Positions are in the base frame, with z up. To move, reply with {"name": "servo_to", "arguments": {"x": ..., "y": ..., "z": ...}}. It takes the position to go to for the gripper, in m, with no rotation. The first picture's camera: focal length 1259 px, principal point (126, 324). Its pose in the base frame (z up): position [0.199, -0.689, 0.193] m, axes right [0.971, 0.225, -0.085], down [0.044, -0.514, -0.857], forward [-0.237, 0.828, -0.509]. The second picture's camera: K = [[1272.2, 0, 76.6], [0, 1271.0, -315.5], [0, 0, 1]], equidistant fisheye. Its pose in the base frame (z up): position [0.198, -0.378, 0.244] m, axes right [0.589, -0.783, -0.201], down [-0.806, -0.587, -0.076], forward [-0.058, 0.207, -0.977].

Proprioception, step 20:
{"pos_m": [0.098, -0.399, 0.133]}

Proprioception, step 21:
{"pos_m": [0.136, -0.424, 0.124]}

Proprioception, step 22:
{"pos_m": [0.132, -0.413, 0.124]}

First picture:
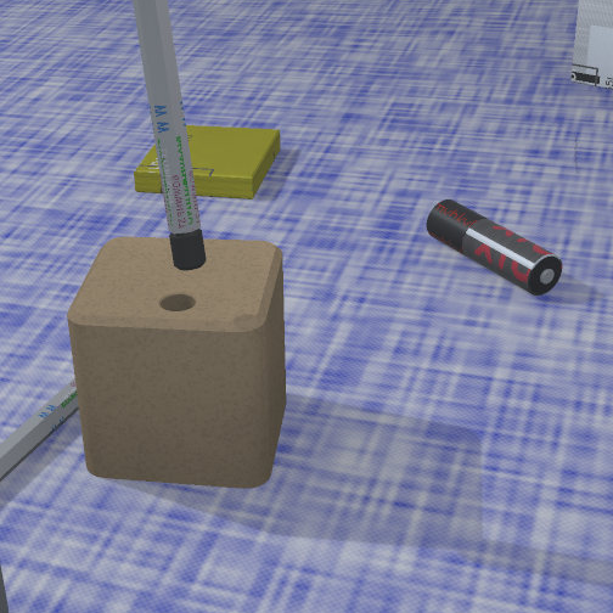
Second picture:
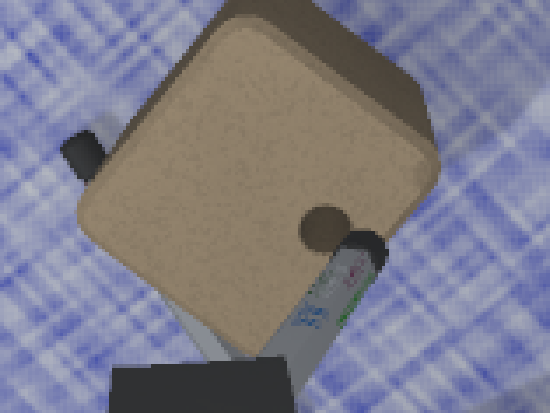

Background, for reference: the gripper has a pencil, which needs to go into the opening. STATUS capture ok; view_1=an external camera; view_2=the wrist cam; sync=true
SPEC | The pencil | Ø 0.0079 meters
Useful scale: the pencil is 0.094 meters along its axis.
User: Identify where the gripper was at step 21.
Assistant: [0.136, -0.424, 0.124]
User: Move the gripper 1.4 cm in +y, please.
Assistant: {"name": "servo_to", "arguments": {"x": 0.132, "y": -0.399, "z": 0.124}}
